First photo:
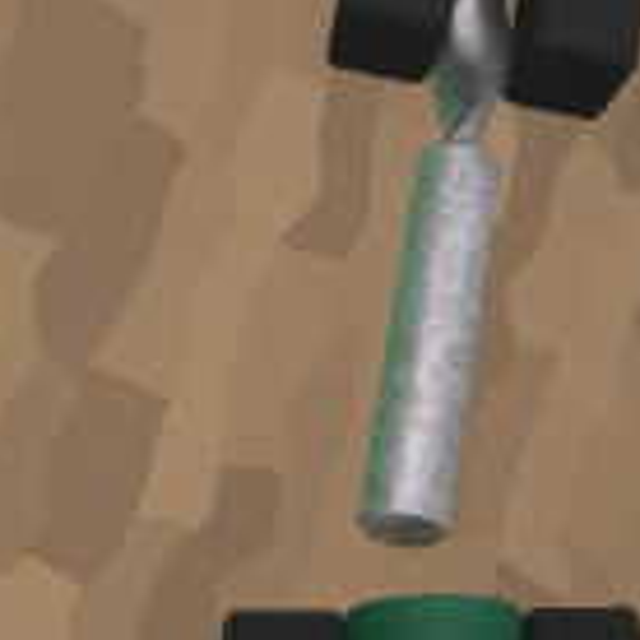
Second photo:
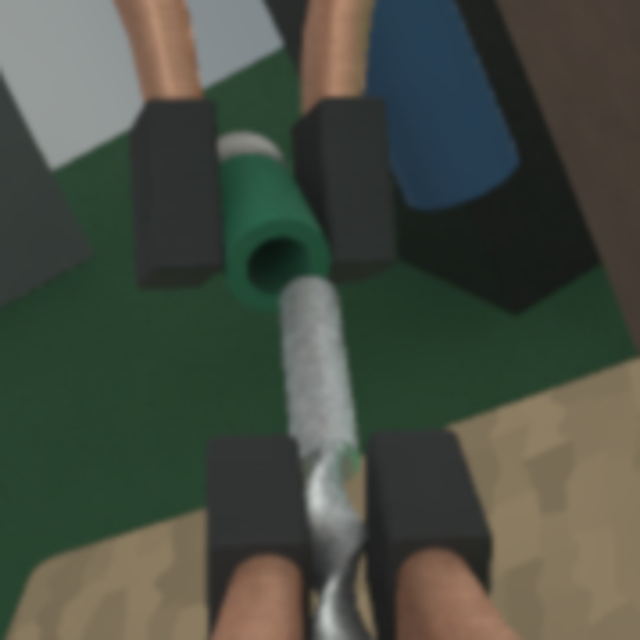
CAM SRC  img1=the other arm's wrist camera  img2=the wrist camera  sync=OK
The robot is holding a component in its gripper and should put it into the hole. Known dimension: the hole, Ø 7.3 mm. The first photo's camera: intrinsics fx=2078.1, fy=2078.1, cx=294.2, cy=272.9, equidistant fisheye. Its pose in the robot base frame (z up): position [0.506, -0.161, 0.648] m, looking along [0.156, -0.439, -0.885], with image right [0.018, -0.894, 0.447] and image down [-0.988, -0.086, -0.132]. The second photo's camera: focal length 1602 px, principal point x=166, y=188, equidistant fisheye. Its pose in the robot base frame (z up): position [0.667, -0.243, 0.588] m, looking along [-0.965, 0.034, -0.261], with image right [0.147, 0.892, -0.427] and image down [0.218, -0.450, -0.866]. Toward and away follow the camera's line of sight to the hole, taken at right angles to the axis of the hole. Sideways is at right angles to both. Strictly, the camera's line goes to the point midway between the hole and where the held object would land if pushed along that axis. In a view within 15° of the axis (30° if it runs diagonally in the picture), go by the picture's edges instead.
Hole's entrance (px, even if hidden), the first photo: x=433, y=614
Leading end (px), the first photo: x=400, y=536
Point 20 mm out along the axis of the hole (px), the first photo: x=427, y=328
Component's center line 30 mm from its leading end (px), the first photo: x=462, y=143
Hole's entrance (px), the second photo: x=278, y=266
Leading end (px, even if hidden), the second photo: x=308, y=298
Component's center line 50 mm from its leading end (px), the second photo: x=343, y=630
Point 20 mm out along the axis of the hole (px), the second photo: x=323, y=364
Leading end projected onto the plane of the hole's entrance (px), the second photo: x=296, y=272
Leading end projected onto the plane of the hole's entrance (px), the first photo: x=401, y=618
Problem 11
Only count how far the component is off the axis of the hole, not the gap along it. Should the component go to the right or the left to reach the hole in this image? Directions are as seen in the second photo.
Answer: The left
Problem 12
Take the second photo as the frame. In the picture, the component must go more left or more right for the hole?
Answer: More left
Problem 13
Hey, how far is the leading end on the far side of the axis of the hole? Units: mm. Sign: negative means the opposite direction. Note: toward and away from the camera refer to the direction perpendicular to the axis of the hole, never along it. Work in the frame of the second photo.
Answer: +1.7
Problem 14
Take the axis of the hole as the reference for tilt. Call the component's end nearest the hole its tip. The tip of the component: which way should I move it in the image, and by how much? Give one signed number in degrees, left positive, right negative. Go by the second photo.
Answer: 10°
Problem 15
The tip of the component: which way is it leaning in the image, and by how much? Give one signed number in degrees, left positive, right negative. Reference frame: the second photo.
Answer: -10°
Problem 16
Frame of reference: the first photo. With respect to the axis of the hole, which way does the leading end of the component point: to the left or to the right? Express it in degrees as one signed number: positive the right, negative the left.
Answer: -10
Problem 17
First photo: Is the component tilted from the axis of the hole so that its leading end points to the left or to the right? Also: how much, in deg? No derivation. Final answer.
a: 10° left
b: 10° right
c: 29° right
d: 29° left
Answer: a
